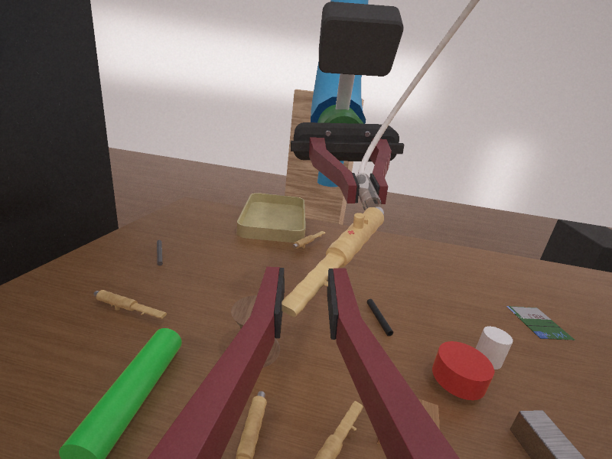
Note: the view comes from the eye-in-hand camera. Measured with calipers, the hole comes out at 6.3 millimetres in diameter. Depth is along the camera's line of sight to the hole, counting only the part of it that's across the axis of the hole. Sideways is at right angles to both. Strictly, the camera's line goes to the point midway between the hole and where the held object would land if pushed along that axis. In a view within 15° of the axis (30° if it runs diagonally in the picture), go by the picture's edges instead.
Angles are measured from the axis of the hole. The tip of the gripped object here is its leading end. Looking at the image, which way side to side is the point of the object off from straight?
Right
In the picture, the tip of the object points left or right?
right
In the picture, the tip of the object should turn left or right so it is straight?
left
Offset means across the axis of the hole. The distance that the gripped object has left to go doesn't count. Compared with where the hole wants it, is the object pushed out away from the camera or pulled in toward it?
Pulled in
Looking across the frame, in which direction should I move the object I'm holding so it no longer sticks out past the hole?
To the left.
